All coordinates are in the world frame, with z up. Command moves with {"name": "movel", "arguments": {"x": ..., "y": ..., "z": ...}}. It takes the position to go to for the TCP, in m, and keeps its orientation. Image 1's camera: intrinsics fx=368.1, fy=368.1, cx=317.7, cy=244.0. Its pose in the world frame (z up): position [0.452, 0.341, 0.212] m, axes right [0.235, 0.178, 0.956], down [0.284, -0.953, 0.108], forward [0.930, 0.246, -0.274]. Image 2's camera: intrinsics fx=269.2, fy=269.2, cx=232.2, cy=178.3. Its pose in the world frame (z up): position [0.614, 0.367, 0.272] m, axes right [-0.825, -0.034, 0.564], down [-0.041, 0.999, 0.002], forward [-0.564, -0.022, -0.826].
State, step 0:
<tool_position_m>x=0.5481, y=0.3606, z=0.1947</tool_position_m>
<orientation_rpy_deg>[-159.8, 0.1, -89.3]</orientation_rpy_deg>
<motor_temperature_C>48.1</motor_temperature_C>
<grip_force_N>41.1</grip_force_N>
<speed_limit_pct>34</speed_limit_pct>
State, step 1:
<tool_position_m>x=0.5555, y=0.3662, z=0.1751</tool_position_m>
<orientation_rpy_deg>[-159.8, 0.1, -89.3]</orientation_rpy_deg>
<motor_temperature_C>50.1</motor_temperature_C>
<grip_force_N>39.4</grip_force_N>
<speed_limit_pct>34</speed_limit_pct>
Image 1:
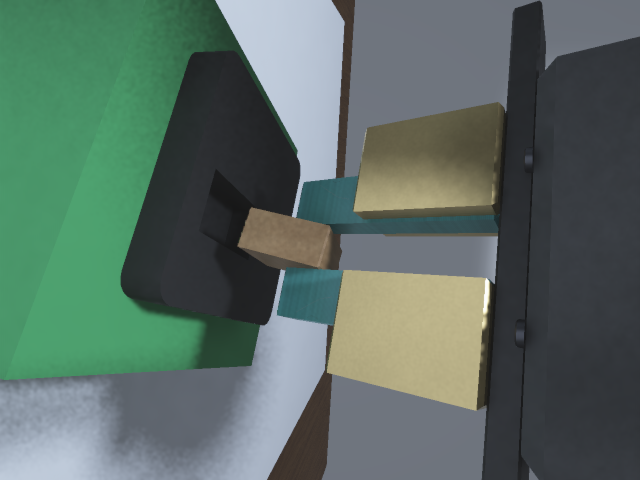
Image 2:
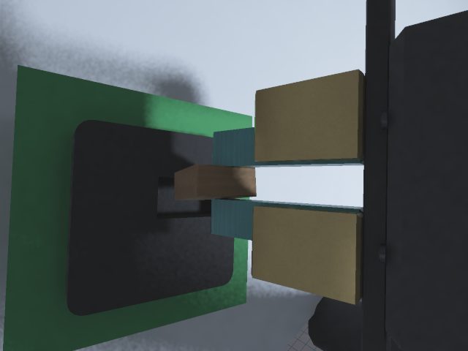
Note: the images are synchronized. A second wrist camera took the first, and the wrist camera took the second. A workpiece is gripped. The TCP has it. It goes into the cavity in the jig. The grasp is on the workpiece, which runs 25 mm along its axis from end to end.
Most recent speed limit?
34%
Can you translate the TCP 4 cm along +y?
{"name": "movel", "arguments": {"x": 0.5555, "y": 0.4062, "z": 0.1751}}
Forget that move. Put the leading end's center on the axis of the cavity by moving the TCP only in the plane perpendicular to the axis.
{"name": "movel", "arguments": {"x": 0.5555, "y": 0.3718, "z": 0.1751}}
